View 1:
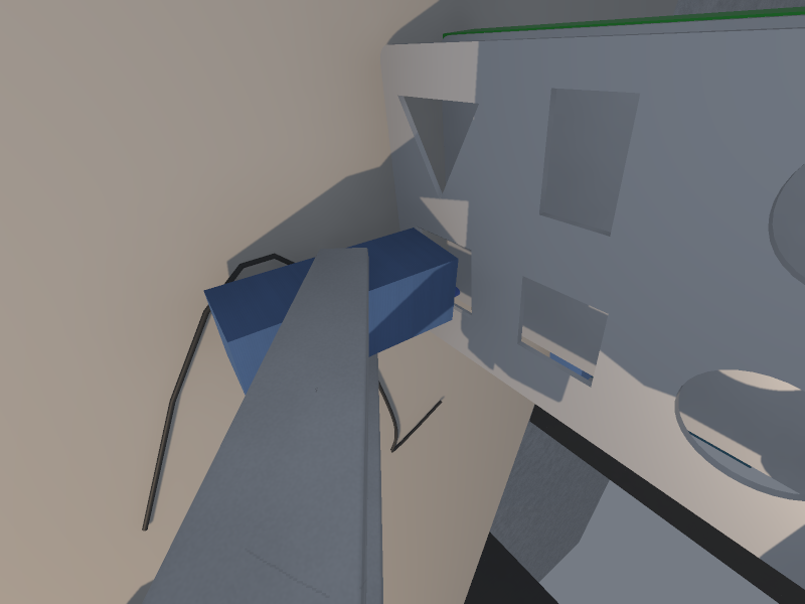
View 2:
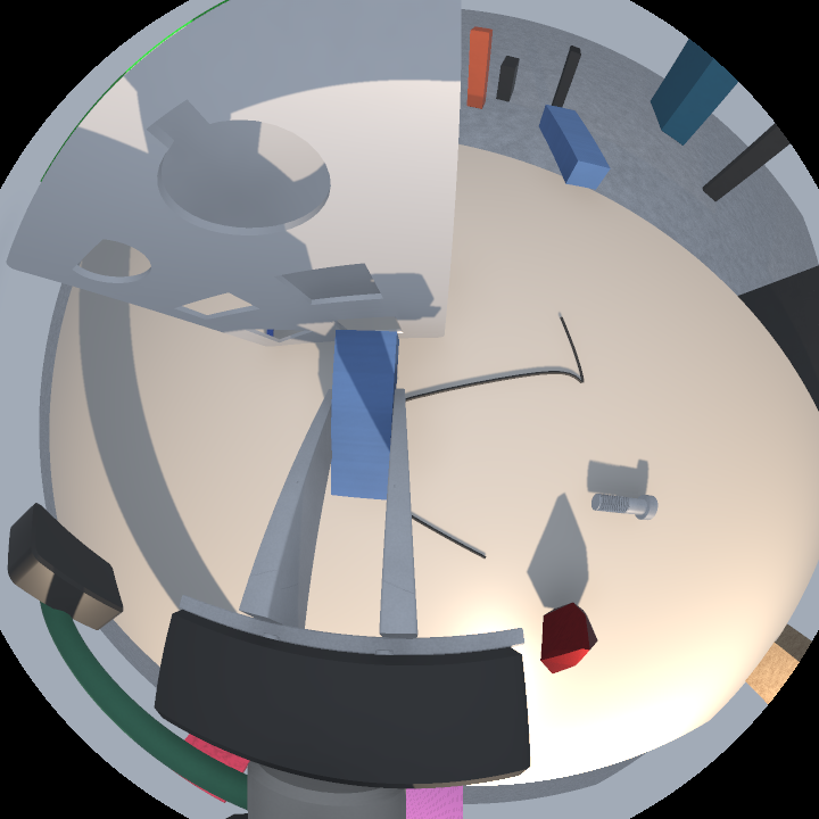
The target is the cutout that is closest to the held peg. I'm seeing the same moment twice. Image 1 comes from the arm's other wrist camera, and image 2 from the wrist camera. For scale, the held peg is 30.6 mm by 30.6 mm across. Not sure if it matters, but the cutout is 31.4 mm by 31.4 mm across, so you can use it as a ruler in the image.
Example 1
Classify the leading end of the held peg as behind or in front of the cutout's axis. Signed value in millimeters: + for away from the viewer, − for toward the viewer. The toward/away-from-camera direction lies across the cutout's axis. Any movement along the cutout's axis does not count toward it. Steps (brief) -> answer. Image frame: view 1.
View 1: tip at [432, 273], cutout at [443, 272]
View 2: tip at [370, 335], cutout at [369, 327]
Let g be the gap along the axis, d the offset away from view 1's camera, and s the offset downward in view 1
s ≈ -1.6 mm
In view 1 it looks 4.4 mm out along the axis: 0.83 g + 0.56 d = 4.4
In view 2 it looks 0.7 mm across the axis (right is positive): 0.79 d + 0.62 s = 0.7
Solving: g = 3.9 mm, d = 2.1 mm
So: 2.1

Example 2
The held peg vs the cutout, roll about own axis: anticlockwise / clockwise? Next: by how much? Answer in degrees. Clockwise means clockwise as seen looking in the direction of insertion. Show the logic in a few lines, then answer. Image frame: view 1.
Across its tip, its midline runs from [431, 301] to [434, 242]
Matched to the cutout, that would run from [433, 303] to [432, 240]
So it's rolled about 5° clockwise
So: 5° clockwise

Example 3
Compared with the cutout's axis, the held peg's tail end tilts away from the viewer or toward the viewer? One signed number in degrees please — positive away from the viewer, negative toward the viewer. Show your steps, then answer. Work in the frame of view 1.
If it were straight, the held peg would be seen about 57° from end-on
It's seen about 59° from end-on
Its tail end leans 59 - 57 = 2° away from the viewer, so its tip points toward the viewer
So: 2

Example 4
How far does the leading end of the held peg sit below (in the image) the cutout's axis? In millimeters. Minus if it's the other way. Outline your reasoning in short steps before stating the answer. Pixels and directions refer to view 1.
Tip at [432, 273], cutout at [443, 272]
Gap along the axis ≈ 3.8 mm
Pushed straight in, it lands at [439, 270]
Its miss has a component of 3.7 px toward the top of the picture
Scale that way ≈ 2.31 px/mm
Offset = 3.7 / 2.31 = 1.6 mm
So: -1.6

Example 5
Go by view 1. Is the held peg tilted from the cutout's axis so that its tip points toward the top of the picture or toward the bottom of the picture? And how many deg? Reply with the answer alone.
6° down

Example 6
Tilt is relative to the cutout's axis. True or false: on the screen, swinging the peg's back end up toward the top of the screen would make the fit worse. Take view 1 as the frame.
True

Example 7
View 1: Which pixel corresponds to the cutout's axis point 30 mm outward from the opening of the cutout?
[387, 301]

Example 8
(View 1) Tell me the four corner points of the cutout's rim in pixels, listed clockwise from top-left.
[417, 228], [469, 251], [470, 316], [422, 288]

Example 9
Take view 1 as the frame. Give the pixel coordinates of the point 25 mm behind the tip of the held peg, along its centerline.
[383, 292]

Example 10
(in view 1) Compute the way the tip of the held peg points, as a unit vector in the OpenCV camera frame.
[0.83, -0.33, 0.45]

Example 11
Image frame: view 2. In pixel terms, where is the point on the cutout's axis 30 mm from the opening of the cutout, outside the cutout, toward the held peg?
[368, 382]

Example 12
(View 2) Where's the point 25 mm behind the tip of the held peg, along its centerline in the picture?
[367, 380]

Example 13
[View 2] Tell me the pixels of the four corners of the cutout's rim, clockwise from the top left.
[331, 321], [393, 317], [401, 333], [349, 335]

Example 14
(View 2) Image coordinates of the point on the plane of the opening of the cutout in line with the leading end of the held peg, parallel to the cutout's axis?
[370, 328]

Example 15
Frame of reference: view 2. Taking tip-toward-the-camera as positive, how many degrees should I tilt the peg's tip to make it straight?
-5 degrees

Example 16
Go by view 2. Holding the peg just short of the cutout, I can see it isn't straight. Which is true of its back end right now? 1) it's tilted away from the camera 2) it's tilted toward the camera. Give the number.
1

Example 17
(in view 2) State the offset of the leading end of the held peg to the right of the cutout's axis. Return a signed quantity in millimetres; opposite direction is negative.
0.7
